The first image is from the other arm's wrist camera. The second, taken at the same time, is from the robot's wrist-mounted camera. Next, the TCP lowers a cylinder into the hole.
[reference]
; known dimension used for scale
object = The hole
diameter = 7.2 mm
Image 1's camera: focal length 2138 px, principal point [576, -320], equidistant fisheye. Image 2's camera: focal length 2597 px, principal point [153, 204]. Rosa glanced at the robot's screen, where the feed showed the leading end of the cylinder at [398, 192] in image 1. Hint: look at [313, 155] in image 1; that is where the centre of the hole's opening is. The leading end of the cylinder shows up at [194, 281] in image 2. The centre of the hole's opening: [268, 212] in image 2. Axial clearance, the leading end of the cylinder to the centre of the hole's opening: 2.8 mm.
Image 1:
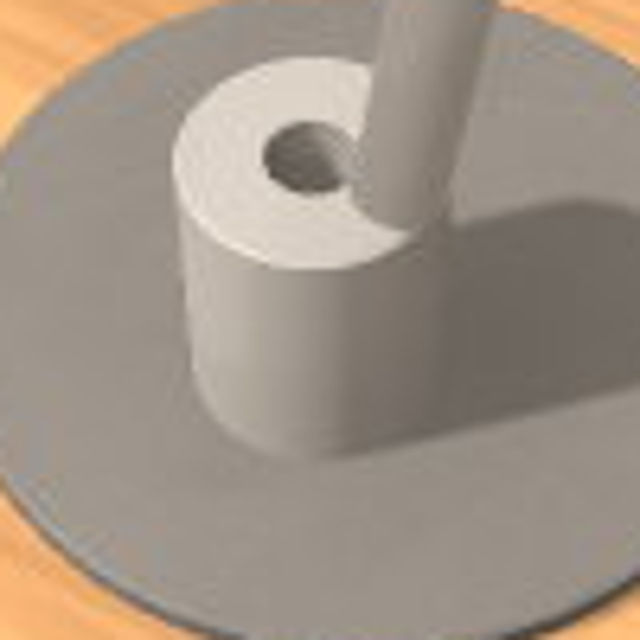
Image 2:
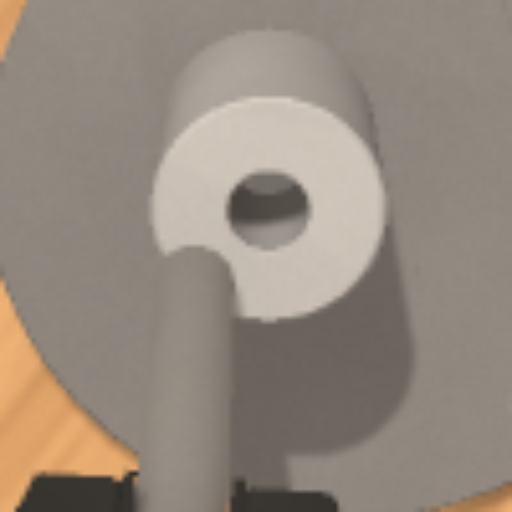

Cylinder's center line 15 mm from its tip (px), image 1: [432, 47]
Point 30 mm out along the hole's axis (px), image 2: [269, 327]
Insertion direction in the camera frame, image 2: [0.04, -0.29, 0.96]

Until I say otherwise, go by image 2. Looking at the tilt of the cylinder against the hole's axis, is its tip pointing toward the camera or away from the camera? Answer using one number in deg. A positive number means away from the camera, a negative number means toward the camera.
-7.6
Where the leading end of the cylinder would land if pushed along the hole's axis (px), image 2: [195, 271]
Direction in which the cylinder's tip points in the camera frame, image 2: [0.04, -0.42, 0.91]

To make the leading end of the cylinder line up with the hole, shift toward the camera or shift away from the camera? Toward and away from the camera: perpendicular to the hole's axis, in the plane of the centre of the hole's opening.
Toward

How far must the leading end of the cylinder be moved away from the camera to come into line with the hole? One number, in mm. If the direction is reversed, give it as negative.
-5.7
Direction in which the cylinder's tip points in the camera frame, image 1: [-0.20, 0.80, 0.57]
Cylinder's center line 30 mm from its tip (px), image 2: [184, 454]
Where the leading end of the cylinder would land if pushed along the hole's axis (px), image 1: [397, 217]
